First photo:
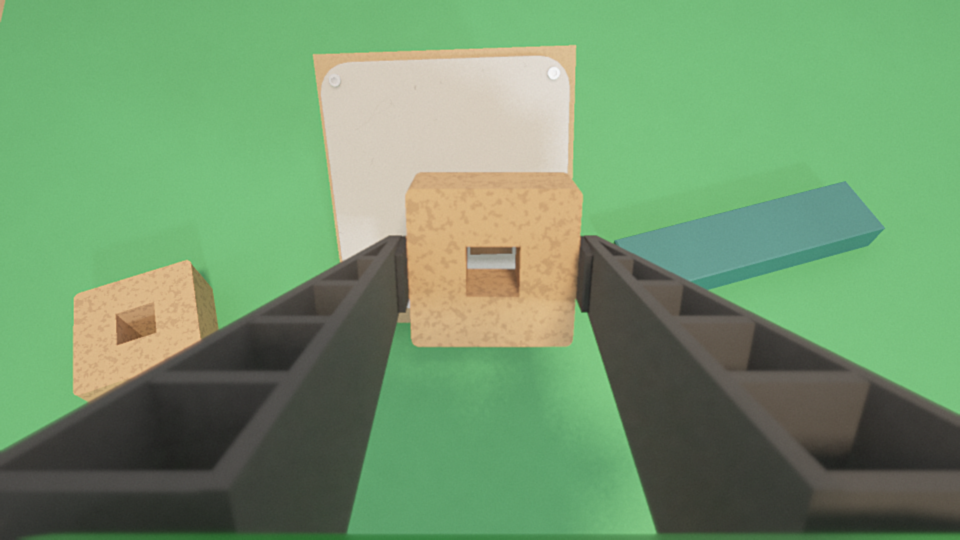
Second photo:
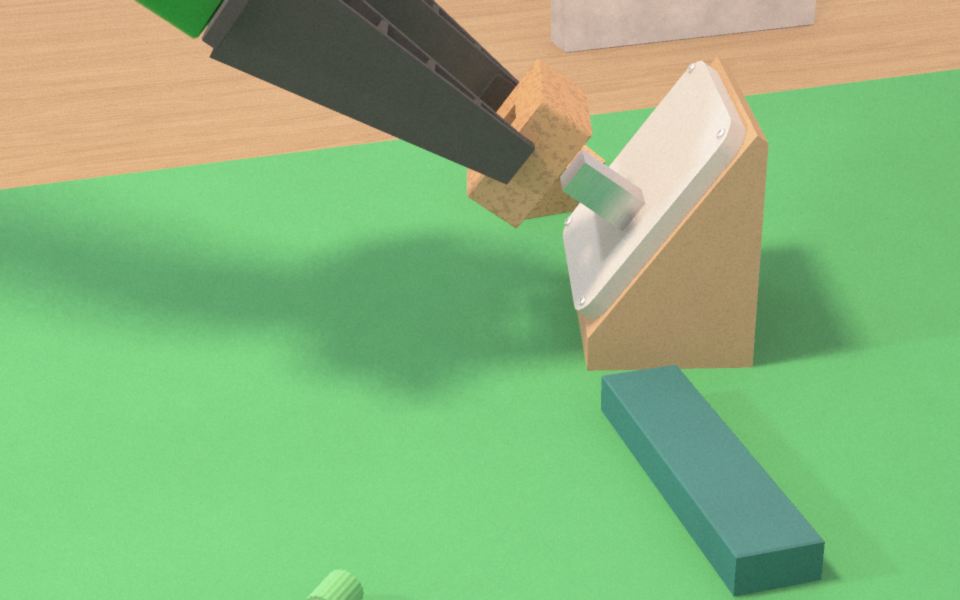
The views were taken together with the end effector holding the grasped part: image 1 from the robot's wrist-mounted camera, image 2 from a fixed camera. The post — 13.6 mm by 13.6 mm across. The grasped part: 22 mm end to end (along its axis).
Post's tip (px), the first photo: (490, 234)
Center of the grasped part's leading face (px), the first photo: (491, 246)
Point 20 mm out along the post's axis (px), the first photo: (492, 255)
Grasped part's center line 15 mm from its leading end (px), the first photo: (492, 263)
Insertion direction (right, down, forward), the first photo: [0.00, -0.36, 0.93]
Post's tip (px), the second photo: (572, 169)
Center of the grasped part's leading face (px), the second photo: (551, 158)
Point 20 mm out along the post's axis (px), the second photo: (528, 140)
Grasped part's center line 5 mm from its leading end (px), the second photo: (540, 151)
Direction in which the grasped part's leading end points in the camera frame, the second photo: [0.81, 0.52, 0.27]
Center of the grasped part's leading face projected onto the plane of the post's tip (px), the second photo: (570, 171)
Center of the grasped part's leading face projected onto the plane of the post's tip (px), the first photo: (490, 237)

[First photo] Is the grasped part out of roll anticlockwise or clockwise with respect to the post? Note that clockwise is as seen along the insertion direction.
Clockwise

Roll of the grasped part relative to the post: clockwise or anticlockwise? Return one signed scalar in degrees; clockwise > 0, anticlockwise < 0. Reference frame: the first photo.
1.9

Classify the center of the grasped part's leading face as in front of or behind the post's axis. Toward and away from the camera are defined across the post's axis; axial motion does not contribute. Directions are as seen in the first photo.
Behind

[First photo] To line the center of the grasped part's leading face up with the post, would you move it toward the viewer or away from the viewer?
Toward
